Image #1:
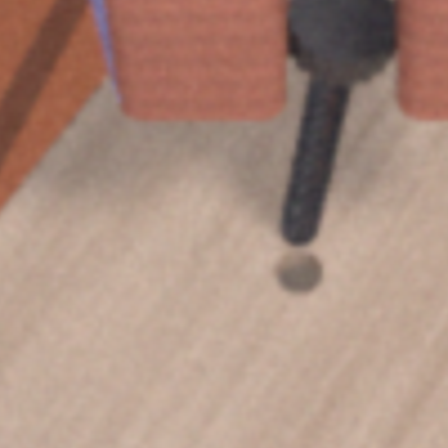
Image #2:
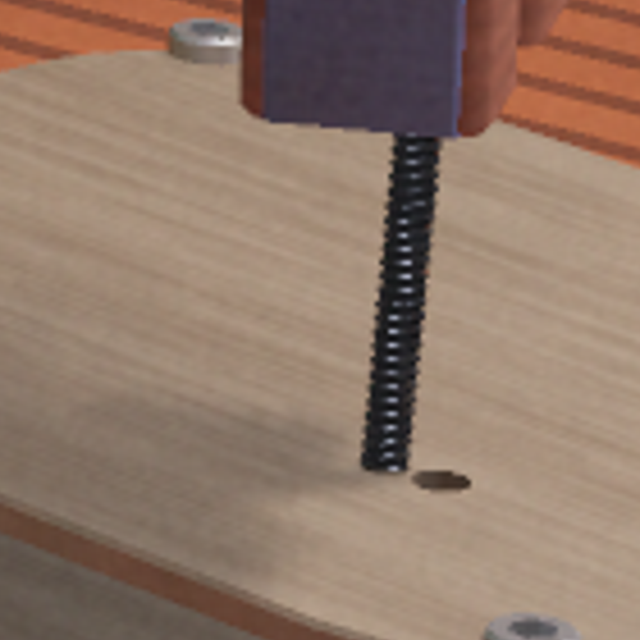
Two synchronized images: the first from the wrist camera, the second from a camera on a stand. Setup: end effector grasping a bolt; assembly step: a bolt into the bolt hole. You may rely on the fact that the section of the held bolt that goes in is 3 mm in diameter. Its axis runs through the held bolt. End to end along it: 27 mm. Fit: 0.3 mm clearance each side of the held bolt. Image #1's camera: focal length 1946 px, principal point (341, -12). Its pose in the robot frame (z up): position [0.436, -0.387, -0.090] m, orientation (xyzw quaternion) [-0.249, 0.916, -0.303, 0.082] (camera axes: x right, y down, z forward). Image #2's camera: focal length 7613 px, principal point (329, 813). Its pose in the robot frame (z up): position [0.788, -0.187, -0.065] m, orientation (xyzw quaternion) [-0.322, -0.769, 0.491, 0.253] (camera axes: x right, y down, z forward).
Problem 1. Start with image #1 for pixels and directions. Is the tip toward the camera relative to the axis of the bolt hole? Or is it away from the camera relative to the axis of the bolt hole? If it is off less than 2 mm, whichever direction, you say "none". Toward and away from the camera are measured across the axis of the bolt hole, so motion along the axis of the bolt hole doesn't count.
Away
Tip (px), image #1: (298, 230)
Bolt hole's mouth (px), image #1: (299, 272)
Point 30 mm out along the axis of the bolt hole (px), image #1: (290, 33)
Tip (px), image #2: (384, 468)
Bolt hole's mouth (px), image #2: (440, 481)
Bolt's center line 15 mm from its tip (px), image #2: (410, 210)
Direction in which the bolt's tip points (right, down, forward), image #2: [-0.10, 0.96, 0.28]
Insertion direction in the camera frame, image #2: [-0.07, 0.92, 0.39]
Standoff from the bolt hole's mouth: 0.3 mm
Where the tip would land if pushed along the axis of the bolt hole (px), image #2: (383, 473)
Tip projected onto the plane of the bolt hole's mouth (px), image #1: (298, 232)
